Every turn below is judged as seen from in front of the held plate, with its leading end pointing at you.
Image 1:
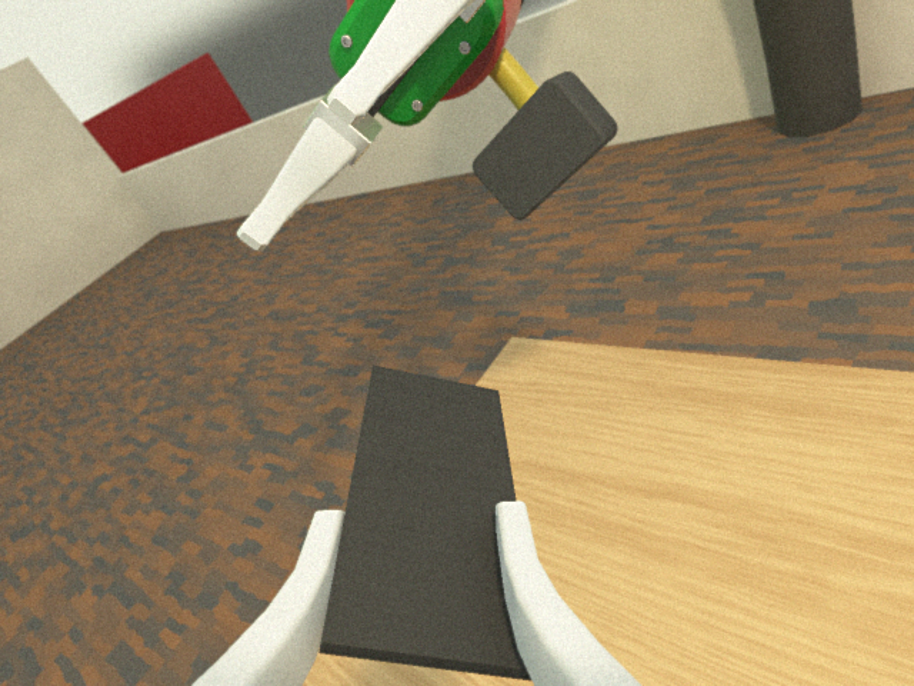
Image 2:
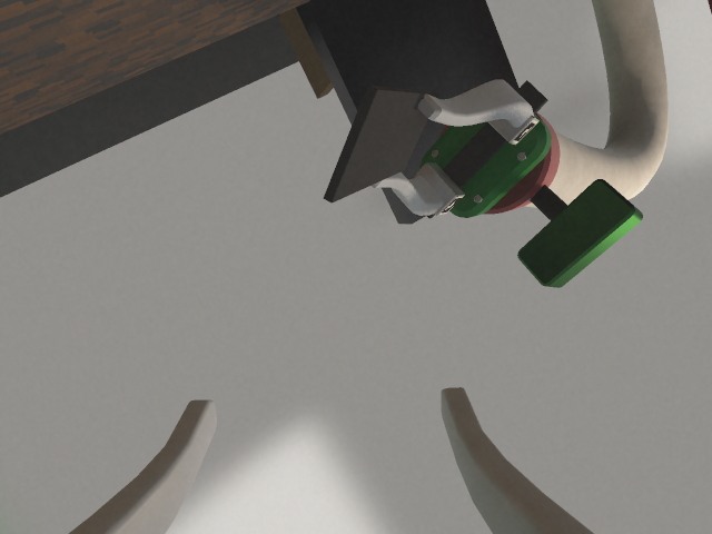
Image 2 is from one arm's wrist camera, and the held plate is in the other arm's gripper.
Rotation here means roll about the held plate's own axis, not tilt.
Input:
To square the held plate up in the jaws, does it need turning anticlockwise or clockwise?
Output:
Clockwise
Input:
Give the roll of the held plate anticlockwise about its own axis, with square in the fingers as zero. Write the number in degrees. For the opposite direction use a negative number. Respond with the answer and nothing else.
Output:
16.6
